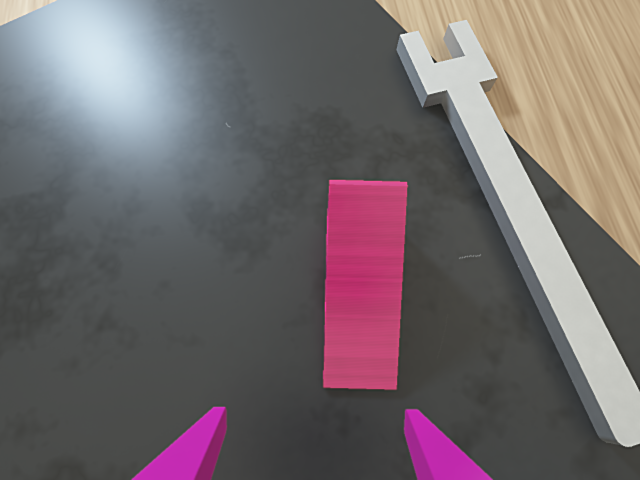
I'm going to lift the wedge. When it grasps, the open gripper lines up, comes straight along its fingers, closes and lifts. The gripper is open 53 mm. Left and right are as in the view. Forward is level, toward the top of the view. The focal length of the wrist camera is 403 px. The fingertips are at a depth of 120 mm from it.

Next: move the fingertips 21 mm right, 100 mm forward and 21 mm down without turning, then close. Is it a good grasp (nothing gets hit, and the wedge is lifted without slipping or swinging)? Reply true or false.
false

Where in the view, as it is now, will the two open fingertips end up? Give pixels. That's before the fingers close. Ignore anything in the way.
(302, 158) and (426, 160)

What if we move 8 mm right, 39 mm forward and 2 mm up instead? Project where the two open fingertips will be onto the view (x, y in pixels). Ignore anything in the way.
(259, 288) and (422, 290)

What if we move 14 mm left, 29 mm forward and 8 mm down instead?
(196, 323) and (352, 325)

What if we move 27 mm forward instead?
(232, 325) and (398, 327)

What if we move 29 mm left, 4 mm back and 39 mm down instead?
(172, 420) and (310, 422)
